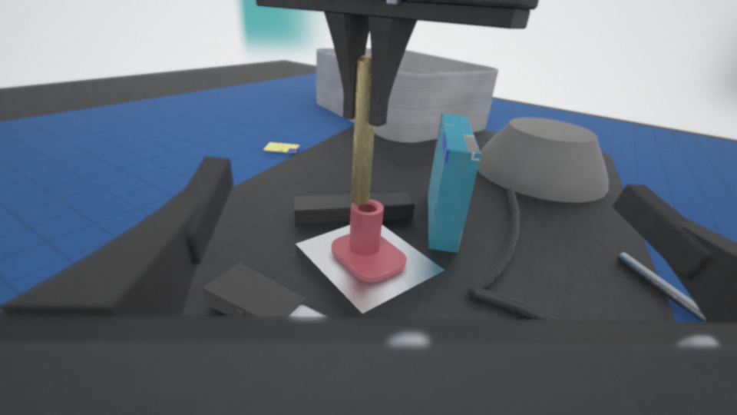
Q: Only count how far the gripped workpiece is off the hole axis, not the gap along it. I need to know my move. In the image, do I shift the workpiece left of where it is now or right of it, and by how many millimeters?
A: Right of it, 4 mm
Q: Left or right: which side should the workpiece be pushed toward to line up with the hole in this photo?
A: right
